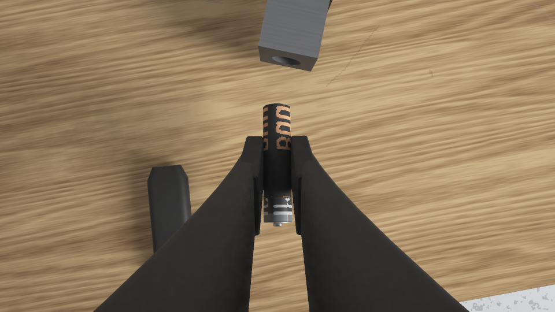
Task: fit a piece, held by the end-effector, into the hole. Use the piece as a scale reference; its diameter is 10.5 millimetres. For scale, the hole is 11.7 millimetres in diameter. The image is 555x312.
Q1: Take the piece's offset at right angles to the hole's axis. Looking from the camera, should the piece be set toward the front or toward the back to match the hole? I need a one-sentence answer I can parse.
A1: It should be set toward the back.
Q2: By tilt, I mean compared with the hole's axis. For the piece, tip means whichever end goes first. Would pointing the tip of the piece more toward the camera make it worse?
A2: No
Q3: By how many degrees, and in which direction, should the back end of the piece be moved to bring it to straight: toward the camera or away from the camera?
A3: 13°, away from the camera
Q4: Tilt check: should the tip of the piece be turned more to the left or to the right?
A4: right
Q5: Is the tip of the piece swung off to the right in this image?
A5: No.
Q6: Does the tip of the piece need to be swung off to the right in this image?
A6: Yes.
